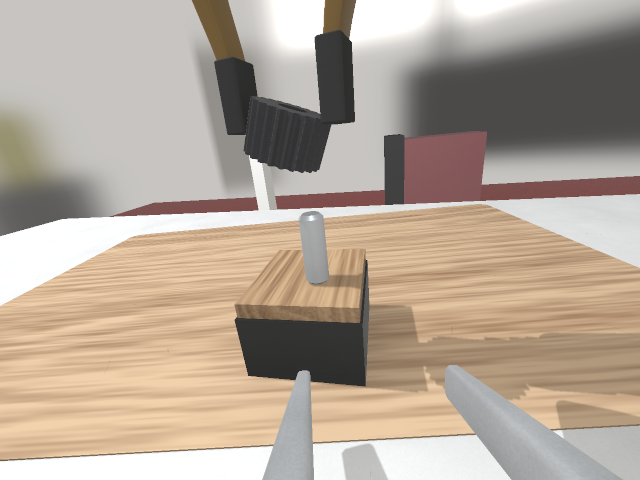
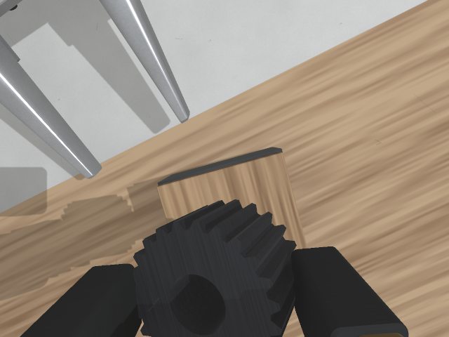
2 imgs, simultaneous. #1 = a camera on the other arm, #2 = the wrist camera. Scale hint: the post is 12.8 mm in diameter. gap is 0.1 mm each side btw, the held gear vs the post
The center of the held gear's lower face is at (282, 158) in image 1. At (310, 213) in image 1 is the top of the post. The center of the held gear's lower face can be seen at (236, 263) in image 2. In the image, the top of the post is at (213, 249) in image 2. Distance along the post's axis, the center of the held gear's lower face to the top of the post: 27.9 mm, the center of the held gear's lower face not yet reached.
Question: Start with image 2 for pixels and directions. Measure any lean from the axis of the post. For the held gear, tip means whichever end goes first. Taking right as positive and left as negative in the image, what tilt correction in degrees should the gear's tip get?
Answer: -22.2°

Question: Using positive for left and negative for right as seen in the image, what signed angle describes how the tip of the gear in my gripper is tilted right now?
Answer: -22.2°

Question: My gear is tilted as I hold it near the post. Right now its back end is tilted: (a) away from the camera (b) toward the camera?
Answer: a

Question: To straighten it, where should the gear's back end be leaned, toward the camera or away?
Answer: It should be leaned toward the camera.

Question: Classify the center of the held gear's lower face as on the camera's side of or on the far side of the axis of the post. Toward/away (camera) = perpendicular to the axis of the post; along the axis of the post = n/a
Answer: camera's side

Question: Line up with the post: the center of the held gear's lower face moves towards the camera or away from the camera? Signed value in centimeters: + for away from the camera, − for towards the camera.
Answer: 0.66
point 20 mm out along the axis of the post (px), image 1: (305, 173)
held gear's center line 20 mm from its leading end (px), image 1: (291, 113)
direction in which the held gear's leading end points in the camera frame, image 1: [-0.26, 0.84, 0.47]
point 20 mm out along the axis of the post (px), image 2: (208, 272)
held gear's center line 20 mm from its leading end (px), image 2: (201, 300)
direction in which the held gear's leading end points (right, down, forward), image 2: [0.39, -0.12, 0.91]
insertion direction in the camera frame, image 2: [0.01, -0.11, 0.99]
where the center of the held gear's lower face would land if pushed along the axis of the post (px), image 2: (235, 233)
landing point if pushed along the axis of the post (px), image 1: (290, 216)

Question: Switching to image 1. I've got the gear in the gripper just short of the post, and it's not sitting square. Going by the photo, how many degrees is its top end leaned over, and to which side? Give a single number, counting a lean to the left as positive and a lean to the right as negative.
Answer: -19.6°

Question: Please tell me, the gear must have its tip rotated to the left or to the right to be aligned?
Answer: To the right.
